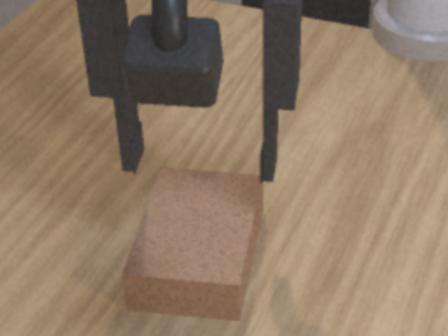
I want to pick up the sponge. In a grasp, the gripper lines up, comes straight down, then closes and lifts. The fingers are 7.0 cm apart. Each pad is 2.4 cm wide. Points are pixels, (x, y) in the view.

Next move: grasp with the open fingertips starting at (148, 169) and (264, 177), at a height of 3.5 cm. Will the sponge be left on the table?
Yes
